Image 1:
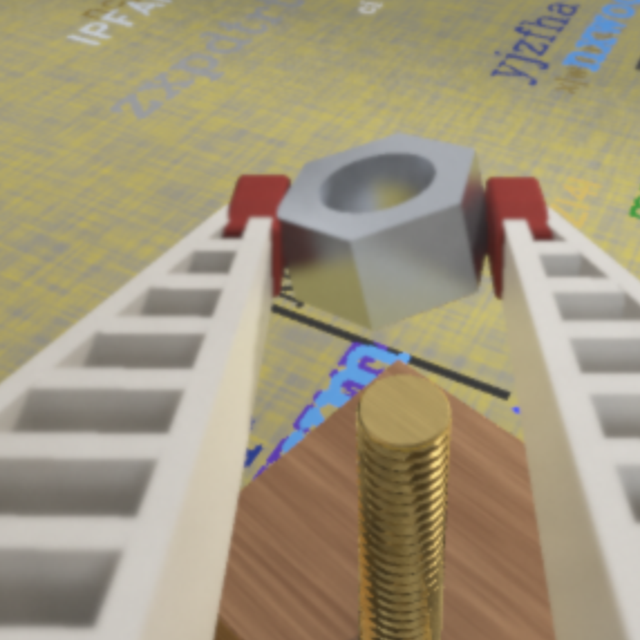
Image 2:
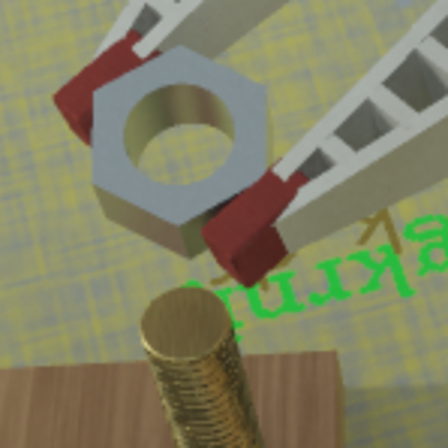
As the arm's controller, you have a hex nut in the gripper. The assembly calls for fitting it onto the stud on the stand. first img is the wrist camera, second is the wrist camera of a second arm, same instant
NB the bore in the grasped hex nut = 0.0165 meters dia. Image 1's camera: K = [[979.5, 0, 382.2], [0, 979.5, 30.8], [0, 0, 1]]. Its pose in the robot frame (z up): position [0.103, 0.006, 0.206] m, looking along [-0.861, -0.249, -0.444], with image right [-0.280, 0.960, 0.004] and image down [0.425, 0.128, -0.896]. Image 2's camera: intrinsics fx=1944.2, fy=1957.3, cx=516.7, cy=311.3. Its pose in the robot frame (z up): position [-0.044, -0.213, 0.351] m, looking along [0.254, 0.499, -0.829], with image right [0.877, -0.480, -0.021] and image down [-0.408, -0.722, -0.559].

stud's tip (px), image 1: (404, 408)
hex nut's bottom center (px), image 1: (396, 266)
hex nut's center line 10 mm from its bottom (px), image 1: (382, 204)
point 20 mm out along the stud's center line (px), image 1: (405, 314)
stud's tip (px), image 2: (184, 322)
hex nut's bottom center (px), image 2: (190, 171)
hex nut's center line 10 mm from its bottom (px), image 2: (182, 144)
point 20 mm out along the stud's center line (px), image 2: (164, 252)
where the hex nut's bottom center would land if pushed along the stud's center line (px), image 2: (223, 302)
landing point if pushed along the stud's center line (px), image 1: (394, 444)
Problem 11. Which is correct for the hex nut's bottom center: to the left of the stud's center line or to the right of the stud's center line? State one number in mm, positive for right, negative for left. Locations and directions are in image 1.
-1.5
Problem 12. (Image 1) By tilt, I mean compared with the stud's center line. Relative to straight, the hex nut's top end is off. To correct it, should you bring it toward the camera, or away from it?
toward
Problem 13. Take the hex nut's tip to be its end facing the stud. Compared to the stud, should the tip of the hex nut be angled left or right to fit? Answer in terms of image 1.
Left.
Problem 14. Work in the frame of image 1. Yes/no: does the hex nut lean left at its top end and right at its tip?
yes
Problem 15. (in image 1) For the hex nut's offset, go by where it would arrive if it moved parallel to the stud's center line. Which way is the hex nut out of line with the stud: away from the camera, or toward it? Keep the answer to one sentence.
It is out of line toward the camera.
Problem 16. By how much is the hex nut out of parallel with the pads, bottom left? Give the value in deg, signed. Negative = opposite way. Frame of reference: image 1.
-12
